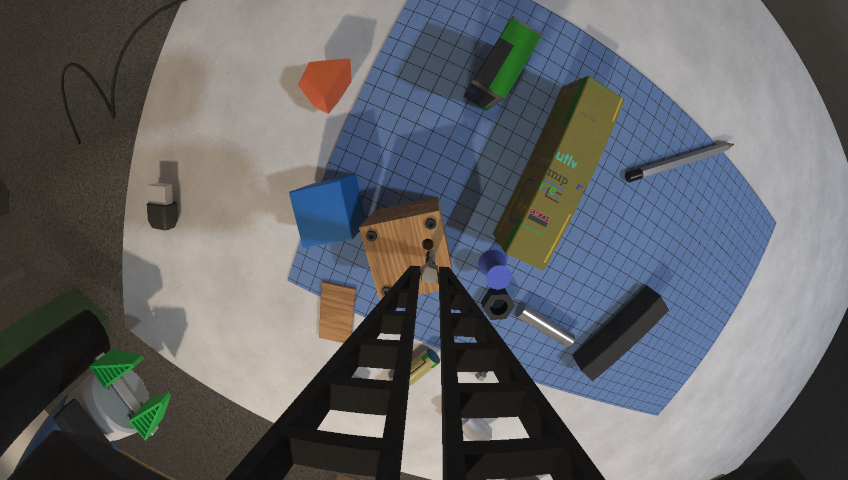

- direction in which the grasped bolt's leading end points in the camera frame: [0.04, -0.27, 0.96]
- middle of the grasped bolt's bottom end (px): (430, 254)
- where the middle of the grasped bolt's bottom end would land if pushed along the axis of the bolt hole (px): (430, 253)
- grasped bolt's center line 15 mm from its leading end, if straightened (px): (430, 265)
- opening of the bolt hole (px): (427, 244)

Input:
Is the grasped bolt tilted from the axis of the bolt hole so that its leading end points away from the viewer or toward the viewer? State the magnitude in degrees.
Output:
0.7° away

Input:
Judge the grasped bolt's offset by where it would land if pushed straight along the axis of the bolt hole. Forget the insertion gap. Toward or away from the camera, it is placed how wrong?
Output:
Too far away from the camera

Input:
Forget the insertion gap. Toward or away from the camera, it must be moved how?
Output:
Toward the camera
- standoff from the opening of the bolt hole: 1.4 mm
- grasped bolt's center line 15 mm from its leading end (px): (430, 264)
